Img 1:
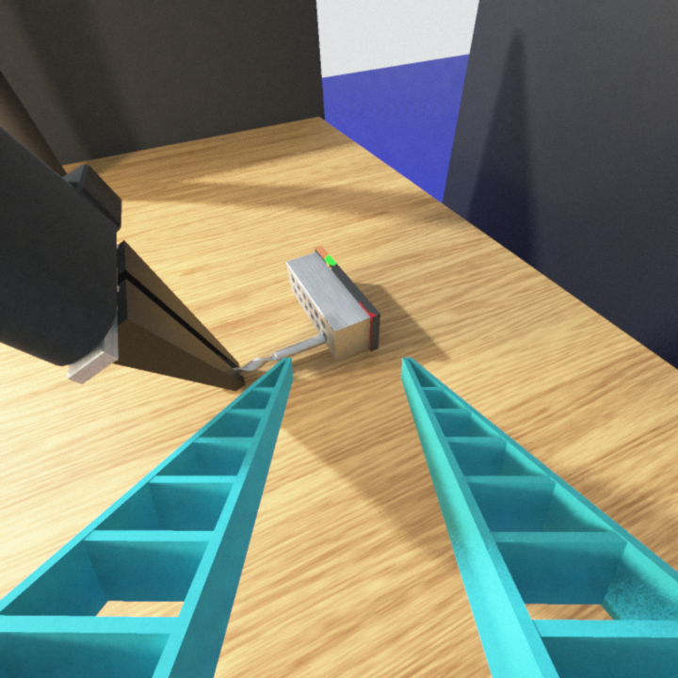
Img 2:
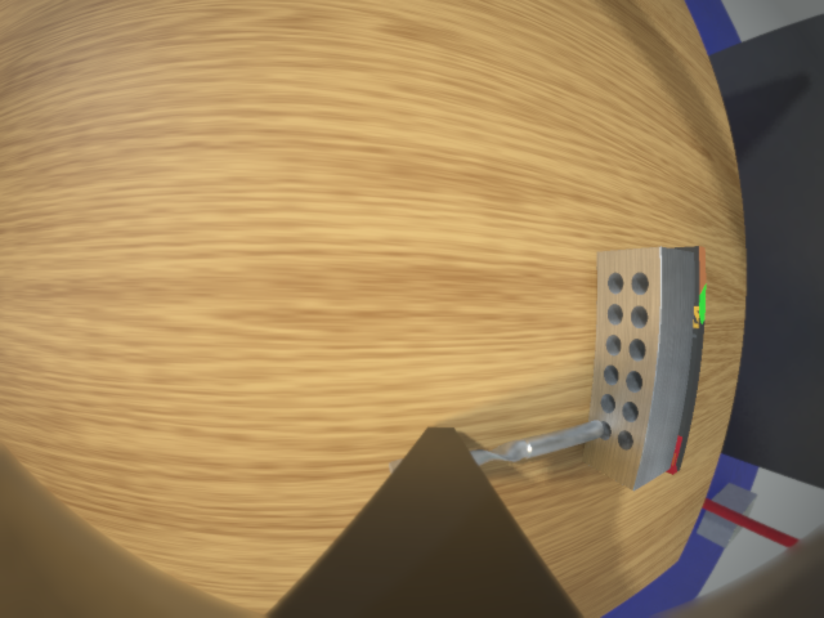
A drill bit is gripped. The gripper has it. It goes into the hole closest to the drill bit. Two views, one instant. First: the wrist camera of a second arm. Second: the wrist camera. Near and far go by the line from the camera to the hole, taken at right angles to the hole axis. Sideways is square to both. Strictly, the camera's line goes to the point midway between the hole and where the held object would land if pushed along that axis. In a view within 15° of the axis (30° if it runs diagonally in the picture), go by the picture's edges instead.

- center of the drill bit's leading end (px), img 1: (324, 338)
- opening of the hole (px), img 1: (324, 335)
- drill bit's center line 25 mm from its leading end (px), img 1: (290, 351)
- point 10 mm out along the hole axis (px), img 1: (311, 340)
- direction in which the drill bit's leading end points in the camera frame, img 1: [0.91, -0.35, 0.24]
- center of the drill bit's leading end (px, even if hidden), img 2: (598, 428)
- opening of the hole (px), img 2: (604, 430)
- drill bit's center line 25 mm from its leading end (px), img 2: (548, 442)
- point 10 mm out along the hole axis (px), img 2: (586, 437)
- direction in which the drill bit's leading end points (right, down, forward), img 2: [0.95, 0.00, 0.30]
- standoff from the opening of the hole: 0.2 mm
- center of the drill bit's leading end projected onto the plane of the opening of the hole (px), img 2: (598, 428)
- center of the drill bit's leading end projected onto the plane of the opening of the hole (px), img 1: (324, 338)
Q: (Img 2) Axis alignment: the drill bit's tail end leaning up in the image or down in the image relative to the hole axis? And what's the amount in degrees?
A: 2° up
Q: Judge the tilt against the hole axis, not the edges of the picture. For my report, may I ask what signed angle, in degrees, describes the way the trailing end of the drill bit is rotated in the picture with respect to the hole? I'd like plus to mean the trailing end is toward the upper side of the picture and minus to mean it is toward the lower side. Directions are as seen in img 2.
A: +2°
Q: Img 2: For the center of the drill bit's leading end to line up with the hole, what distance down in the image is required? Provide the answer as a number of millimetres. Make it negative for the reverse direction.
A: 1.6
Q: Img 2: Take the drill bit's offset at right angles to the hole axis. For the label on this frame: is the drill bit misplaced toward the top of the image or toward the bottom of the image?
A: Top
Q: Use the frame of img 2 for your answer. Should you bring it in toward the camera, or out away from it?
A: In toward the camera
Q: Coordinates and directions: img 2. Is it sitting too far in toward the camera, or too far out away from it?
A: Too far out away from it
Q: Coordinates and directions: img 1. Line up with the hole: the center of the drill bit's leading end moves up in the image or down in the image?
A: up
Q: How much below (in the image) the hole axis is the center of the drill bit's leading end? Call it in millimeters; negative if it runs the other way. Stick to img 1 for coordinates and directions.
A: 2.1
